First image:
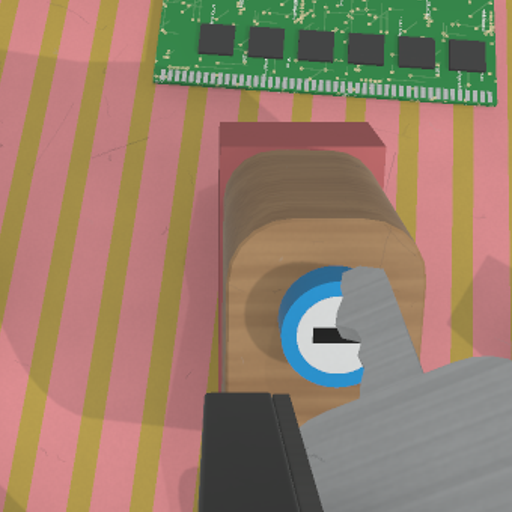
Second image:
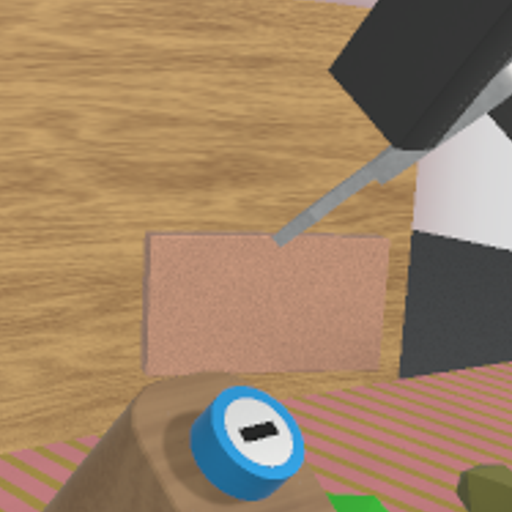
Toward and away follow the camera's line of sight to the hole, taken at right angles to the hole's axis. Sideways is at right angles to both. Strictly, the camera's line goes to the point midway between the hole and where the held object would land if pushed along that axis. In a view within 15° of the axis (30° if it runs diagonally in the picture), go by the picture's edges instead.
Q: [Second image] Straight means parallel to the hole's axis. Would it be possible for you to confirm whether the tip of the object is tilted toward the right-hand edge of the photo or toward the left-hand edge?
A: It is tilted toward the left-hand edge.

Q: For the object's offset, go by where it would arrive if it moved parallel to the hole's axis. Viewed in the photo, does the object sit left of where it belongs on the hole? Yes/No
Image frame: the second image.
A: Yes

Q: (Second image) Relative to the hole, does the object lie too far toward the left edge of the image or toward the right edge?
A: It lies too far toward the left edge.

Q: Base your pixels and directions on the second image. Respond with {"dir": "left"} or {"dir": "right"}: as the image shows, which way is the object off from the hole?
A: {"dir": "left"}

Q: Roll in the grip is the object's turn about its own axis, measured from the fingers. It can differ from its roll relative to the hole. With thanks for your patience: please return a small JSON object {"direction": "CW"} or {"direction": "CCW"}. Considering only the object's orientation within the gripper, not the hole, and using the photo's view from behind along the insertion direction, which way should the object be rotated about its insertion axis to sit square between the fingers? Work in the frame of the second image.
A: {"direction": "CW"}

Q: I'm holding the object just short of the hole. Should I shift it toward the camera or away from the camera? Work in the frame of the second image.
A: I should shift it toward the camera.

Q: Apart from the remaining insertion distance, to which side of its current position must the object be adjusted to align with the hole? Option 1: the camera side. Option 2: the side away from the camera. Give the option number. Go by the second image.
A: 1

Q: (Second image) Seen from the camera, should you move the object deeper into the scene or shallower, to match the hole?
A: Shallower

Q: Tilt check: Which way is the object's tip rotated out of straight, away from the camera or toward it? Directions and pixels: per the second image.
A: The tip is rotated 2° away from the camera.

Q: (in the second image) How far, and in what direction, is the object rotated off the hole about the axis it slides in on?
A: 26 degrees counterclockwise
